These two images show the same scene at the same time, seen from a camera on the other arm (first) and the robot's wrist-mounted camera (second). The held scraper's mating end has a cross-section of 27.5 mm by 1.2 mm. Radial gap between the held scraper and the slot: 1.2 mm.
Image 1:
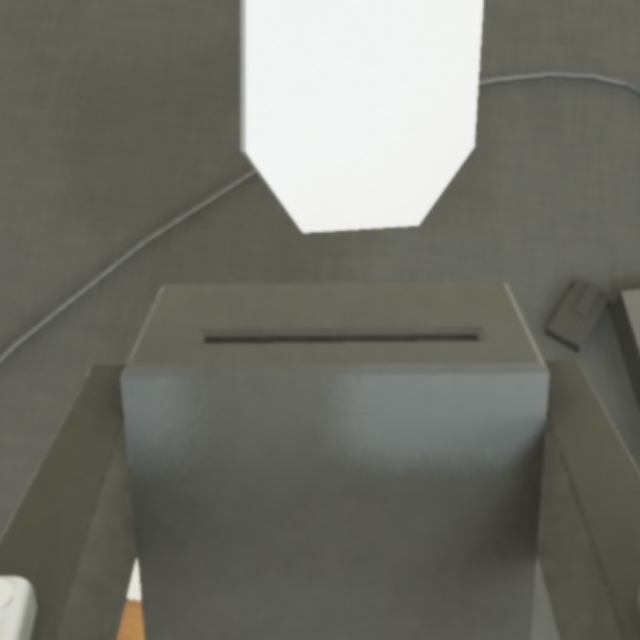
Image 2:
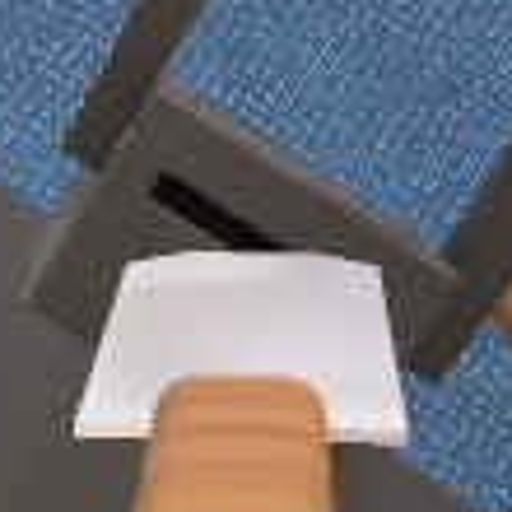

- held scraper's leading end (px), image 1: [360, 227]
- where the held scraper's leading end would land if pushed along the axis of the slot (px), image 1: [360, 334]

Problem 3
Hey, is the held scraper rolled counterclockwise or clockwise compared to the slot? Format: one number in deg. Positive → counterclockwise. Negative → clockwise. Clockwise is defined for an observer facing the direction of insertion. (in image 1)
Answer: +32
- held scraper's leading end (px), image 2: [253, 255]

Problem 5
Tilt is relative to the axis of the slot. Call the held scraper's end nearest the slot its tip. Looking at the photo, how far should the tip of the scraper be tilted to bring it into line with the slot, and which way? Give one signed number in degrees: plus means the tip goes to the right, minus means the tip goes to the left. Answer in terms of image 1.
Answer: 2°

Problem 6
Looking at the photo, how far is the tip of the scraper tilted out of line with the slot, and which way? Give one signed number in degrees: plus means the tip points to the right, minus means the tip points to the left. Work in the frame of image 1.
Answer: -2°
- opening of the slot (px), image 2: [261, 251]
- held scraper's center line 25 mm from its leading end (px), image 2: [249, 304]
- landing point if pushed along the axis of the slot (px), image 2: [246, 242]
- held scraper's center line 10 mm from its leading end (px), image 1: [364, 128]
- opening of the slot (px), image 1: [341, 334]

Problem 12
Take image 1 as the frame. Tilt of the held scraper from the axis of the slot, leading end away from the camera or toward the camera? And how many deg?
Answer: 6° toward

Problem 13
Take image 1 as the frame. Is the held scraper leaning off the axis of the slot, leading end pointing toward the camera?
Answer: yes

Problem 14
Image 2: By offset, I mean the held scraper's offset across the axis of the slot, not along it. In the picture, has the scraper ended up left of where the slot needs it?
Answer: Yes
